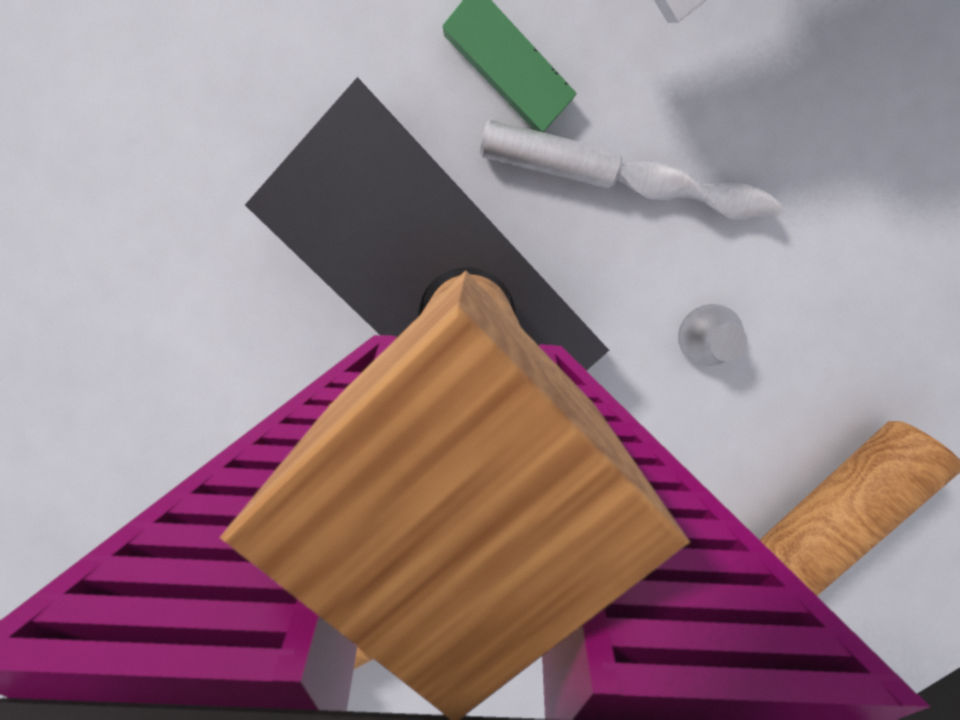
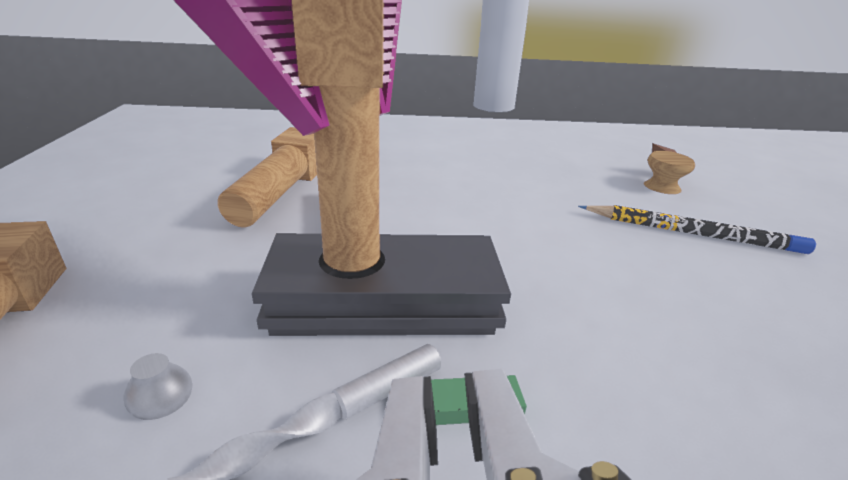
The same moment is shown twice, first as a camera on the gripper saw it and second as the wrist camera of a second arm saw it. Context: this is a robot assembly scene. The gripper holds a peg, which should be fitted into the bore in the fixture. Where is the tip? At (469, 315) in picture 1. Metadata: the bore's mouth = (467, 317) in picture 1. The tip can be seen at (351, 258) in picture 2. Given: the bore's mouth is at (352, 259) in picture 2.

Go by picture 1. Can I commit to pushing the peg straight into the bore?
Yes. It's lined up and straight, so slide it straight in.
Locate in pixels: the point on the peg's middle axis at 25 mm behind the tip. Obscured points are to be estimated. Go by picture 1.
(468, 330)
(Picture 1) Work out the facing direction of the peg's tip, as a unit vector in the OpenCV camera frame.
[-0.01, -0.25, 0.97]
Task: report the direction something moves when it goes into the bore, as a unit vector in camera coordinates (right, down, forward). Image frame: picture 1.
[-0.01, -0.25, 0.97]
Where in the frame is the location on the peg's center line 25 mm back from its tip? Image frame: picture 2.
(350, 211)
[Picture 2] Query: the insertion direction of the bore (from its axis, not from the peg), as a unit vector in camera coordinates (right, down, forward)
[-0.05, 0.85, 0.53]
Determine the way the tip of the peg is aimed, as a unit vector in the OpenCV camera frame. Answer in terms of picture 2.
[-0.05, 0.85, 0.53]
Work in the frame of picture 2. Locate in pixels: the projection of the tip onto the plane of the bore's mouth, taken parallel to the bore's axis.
(351, 260)
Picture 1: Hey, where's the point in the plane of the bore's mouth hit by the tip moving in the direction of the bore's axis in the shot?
(469, 314)
